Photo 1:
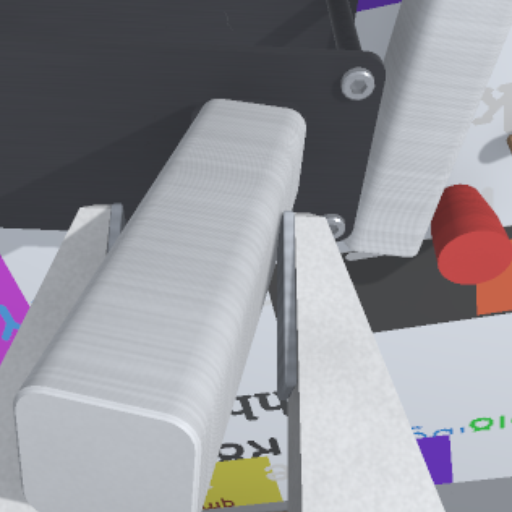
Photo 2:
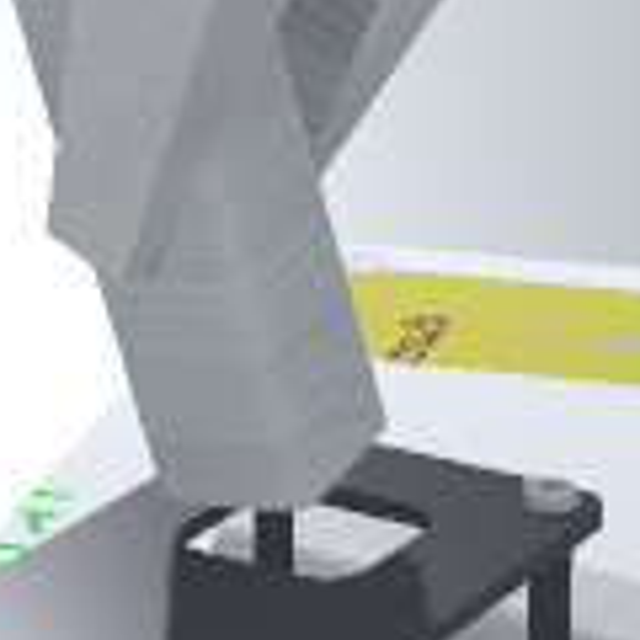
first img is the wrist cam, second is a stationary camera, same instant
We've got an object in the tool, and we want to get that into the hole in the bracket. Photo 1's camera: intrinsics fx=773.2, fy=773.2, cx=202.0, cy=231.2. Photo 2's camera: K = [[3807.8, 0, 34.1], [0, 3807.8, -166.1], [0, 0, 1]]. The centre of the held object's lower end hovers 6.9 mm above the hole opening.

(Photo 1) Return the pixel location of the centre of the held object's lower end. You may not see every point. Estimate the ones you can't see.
(250, 151)
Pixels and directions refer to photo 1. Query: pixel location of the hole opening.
(246, 148)
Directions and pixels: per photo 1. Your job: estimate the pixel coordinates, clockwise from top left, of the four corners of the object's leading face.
(204, 97), (305, 112), (293, 202), (199, 187)
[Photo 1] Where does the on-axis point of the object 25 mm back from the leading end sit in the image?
(223, 210)
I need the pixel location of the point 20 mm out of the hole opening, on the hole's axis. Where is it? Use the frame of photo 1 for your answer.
(248, 207)
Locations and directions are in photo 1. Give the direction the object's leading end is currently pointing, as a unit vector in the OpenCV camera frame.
[0.24, -0.50, 0.83]
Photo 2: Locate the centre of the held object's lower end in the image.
(276, 461)
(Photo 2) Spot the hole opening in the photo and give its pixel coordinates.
(304, 526)
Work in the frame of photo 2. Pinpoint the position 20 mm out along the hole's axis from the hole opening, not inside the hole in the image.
(303, 358)
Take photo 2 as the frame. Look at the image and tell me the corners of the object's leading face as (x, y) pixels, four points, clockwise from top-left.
(246, 411), (394, 419), (308, 514), (157, 503)
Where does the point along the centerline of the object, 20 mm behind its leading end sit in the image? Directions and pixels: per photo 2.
(230, 305)
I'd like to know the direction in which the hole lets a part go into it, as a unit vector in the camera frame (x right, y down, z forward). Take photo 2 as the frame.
[0.02, 0.98, 0.21]
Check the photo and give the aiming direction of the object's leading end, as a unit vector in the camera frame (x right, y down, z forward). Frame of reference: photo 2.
[0.27, 0.92, 0.29]
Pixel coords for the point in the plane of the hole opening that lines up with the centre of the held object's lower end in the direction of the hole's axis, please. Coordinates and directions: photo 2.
(276, 517)
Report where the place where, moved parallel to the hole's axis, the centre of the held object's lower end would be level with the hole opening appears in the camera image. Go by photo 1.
(249, 132)
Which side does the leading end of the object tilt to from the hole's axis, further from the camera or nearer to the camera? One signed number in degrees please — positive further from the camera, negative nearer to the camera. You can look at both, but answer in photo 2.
6
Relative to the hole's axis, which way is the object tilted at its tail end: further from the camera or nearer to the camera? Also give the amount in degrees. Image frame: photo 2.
6 degrees nearer
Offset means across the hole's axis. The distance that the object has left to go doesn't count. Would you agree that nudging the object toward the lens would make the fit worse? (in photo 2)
No
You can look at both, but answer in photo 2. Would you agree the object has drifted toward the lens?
No
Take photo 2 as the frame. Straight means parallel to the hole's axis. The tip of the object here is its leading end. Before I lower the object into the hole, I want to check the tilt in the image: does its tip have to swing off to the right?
No
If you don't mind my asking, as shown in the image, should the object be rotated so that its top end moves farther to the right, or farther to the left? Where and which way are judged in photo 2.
Its top end should move 14° farther to the right.
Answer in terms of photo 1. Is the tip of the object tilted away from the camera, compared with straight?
Yes
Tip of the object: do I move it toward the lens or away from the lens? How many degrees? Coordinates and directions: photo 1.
Toward the lens, 10°
